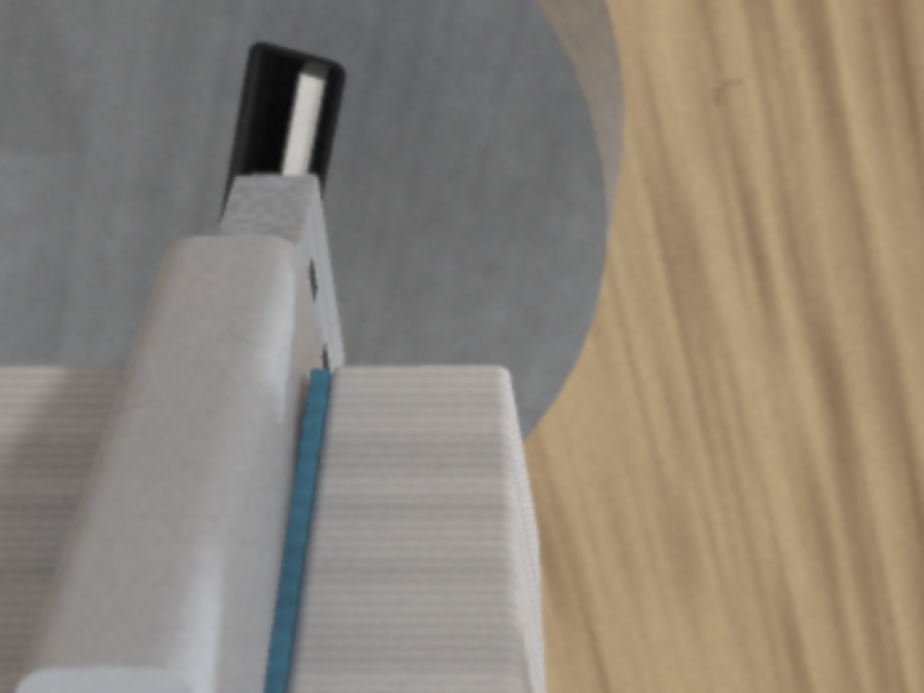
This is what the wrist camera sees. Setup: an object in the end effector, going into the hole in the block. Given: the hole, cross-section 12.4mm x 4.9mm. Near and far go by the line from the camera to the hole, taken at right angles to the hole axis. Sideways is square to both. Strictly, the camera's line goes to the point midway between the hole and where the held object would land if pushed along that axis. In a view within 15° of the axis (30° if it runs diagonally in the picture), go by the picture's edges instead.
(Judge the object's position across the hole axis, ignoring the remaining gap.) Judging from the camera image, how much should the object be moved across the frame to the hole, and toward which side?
2.9 mm toward the left
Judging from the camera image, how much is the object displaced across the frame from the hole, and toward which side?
2.9 mm toward the right
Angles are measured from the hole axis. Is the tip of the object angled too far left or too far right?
Too far left
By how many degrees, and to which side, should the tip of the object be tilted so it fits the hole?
3.0° to the right
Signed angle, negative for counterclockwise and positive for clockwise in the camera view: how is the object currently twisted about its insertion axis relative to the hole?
-17.0°
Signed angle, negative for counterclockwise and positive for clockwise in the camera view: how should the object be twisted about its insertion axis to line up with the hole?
17.0°
